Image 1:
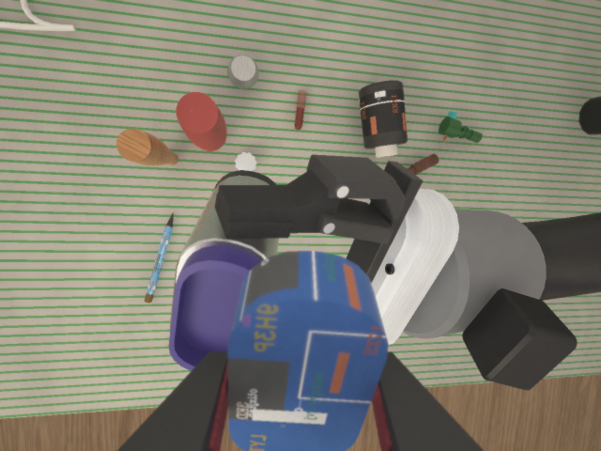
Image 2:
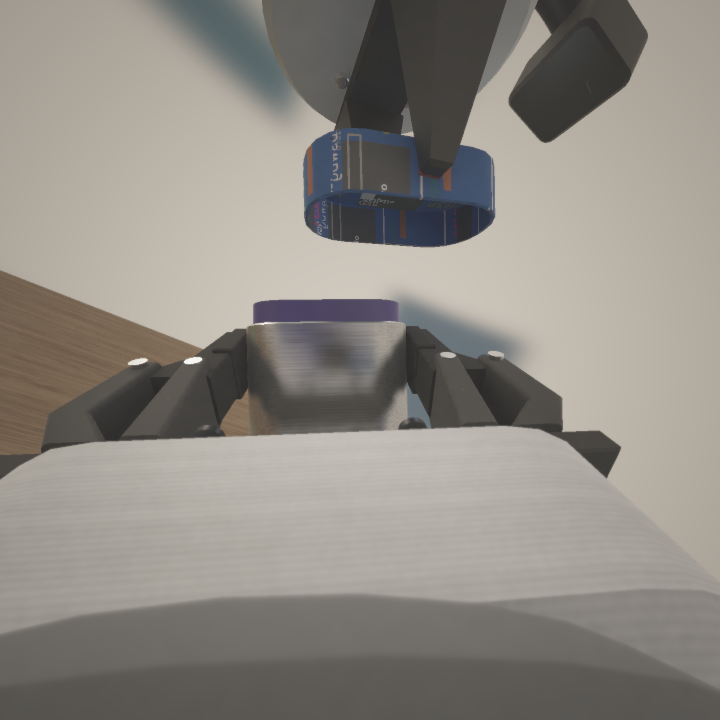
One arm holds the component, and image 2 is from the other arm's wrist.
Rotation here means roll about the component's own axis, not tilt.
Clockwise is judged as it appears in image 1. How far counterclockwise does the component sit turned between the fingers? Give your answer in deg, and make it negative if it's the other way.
-6

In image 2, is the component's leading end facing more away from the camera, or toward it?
toward

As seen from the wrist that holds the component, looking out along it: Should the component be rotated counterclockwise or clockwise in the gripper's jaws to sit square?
counterclockwise

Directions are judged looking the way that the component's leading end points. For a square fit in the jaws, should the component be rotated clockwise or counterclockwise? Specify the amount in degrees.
6° counterclockwise
